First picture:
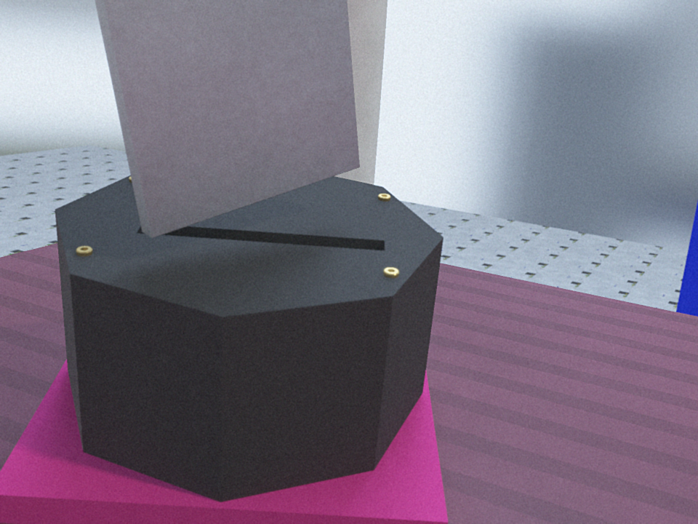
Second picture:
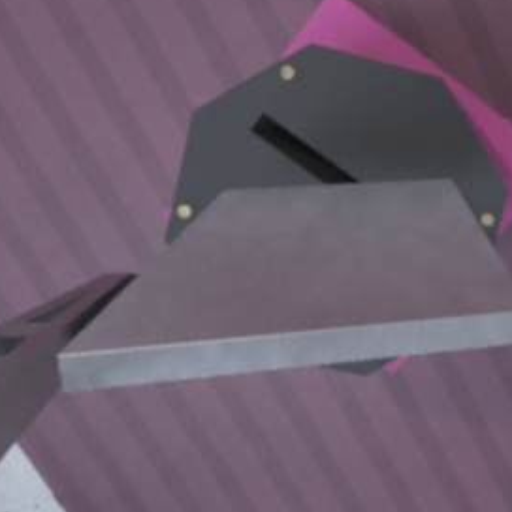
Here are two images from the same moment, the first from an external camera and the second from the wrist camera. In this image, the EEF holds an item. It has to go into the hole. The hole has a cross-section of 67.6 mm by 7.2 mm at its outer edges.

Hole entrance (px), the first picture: (262, 236)
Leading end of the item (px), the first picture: (258, 197)
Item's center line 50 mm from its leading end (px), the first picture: (232, 6)
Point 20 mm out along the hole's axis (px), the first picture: (264, 167)
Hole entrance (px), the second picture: (345, 184)
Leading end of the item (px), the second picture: (342, 192)
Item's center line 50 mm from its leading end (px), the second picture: (332, 248)
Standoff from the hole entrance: 11 mm
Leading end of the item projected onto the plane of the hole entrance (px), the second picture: (349, 186)
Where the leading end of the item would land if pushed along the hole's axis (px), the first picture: (257, 236)

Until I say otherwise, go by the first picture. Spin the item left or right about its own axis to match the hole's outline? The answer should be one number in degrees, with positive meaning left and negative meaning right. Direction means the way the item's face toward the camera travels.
38.3

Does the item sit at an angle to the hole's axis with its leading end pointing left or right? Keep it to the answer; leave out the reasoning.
Right

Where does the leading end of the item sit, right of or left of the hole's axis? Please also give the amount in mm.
Left, 1 mm

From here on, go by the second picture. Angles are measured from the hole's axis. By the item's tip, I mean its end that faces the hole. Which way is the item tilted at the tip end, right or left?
Left

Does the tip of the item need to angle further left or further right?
Further right
